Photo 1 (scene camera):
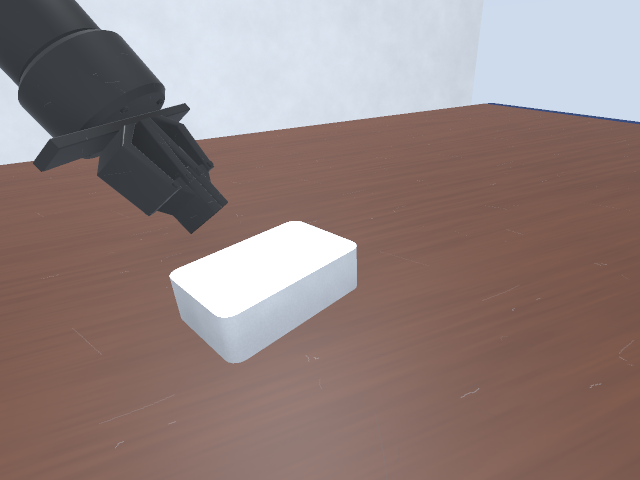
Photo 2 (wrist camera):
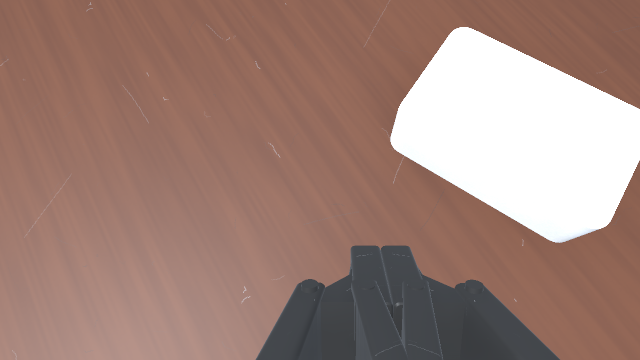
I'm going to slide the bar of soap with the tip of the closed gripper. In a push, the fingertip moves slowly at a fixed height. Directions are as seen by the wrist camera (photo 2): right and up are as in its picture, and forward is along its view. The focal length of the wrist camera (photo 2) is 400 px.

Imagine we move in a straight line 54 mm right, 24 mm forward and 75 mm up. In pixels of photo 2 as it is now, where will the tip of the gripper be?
(505, 77)

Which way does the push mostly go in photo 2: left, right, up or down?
up

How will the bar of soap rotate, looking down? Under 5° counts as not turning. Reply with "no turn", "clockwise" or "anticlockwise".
clockwise

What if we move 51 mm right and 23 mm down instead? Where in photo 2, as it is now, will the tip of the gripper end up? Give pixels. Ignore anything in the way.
(529, 350)
